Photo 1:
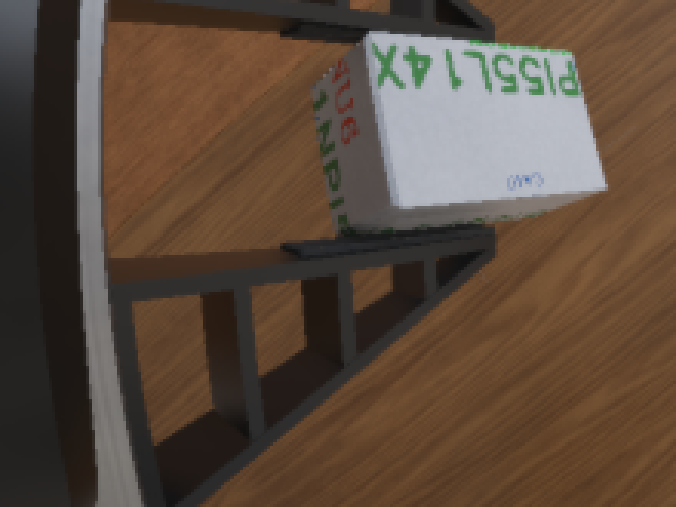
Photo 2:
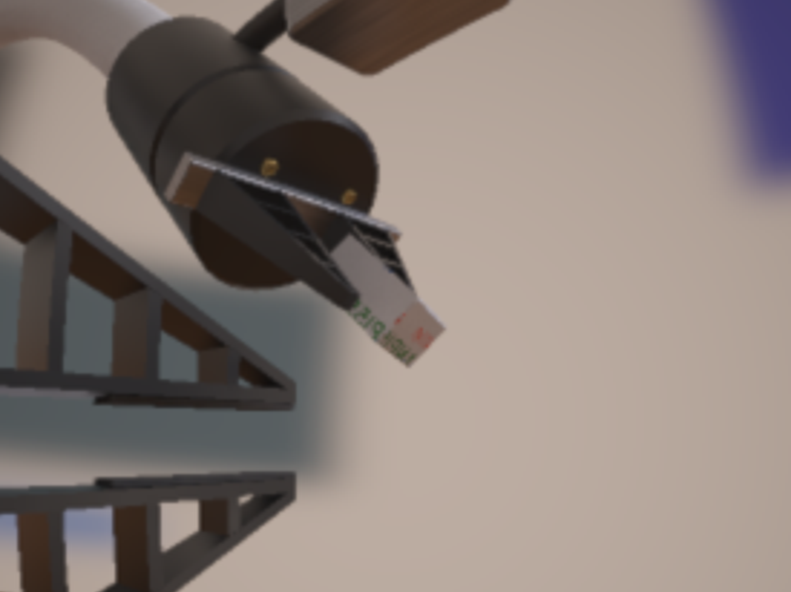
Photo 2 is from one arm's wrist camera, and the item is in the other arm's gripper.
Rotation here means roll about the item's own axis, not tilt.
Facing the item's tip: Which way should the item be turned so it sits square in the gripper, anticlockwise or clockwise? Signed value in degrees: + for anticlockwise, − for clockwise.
+18.6
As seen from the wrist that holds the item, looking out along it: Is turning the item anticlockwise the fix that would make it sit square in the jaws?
No
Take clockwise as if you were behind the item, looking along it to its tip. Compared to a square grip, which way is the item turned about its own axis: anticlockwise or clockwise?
Anticlockwise
